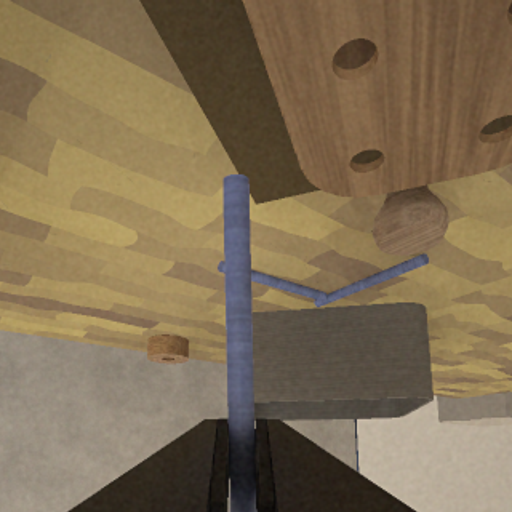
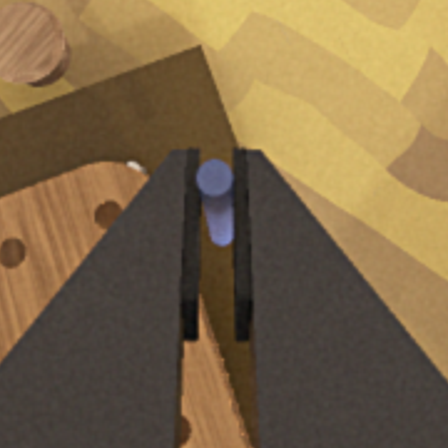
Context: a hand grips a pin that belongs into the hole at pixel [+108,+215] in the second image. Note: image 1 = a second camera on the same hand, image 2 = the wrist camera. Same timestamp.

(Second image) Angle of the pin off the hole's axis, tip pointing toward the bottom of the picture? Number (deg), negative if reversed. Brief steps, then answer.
Tip at [221, 233]
50 mm back along its center line: [217, 198]
If it were straight, that would be at [222, 245]
The difference has a component of 46.8 px toward the top of the picture
At about 6.18 px/mm, that's 46.8 / 6.18 = 7.6 mm
Its tail end leans asin(7.6 / 50) = 9° that way, so its tip points toward the bottom of the picture
So: 9
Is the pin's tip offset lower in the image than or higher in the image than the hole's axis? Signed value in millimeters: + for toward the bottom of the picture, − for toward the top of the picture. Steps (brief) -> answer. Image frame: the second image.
Tip at [221, 233], hole at [108, 215]
Gap along the axis ≈ 7.4 mm
Pushed straight in, it lands at [221, 232]
Its miss has a component of 17.0 px toward the bottom of the picture
Scale that way ≈ 4.31 px/mm
Offset = 17.0 / 4.31 = 3.9 mm
So: 3.9
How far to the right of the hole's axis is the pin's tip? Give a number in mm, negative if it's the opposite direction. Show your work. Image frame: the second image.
Tip at [221, 233], hole at [108, 215]
Gap along the axis ≈ 7.4 mm
Pushed straight in, it lands at [221, 232]
Its miss has a component of 113.6 px right
Scale that way ≈ 4.07 px/mm
Offset = 113.6 / 4.07 = 27.9 mm
So: 27.9
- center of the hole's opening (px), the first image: [366, 161]
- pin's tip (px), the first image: [235, 181]
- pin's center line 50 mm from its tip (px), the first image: [241, 429]
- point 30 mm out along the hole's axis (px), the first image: [375, 294]
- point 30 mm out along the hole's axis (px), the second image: [87, 217]
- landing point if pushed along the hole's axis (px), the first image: [235, 148]
